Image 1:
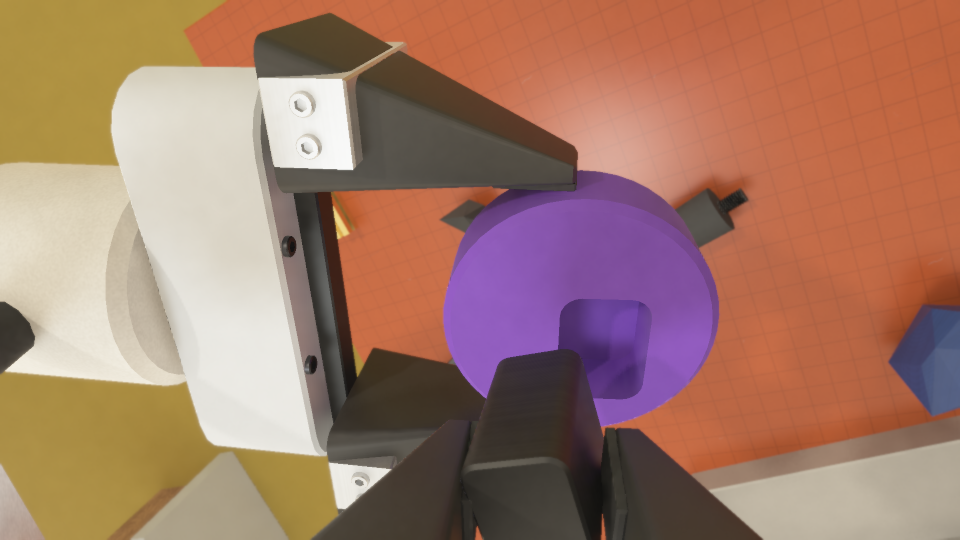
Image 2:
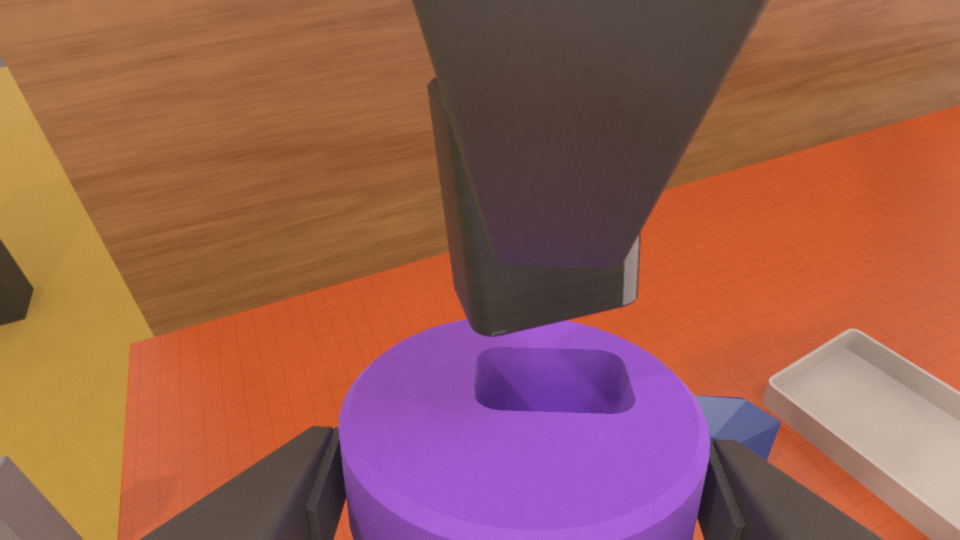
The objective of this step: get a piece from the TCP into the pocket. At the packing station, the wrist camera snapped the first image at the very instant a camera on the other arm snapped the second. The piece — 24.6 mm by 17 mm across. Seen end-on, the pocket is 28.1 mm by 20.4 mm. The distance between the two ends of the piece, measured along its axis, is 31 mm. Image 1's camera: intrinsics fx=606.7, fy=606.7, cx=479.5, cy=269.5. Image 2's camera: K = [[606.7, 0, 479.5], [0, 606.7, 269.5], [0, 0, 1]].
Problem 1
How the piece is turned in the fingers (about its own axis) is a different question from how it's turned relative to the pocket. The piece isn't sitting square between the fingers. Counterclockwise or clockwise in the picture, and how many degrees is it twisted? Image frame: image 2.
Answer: Counterclockwise, 17°
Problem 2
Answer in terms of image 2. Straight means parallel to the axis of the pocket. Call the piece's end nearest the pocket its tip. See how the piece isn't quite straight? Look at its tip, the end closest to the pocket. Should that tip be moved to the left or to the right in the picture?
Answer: Left
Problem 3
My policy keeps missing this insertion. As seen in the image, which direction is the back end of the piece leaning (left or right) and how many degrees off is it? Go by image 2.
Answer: Left, 4 degrees
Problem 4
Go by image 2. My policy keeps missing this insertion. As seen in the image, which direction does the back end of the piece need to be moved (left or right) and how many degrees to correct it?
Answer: Right, 4 degrees
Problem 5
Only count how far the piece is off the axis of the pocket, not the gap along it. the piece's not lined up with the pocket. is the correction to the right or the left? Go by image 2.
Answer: to the right
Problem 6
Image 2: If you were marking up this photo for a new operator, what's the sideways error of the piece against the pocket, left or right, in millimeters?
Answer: Left, 2.3 mm
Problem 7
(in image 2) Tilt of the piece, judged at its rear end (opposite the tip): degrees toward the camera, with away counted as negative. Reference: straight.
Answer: 8°
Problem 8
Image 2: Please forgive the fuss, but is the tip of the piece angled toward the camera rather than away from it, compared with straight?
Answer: No
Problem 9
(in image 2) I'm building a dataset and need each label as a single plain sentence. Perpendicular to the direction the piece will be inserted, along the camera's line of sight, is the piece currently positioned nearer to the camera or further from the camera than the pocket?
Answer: It is positioned nearer to the camera.
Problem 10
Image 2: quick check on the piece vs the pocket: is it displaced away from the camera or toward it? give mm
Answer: toward the camera, 12.6 mm
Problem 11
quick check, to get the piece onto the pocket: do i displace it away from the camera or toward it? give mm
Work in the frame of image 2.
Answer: away from the camera, 12.6 mm
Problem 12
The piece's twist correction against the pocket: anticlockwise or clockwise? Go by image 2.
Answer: The twist correction is clockwise.
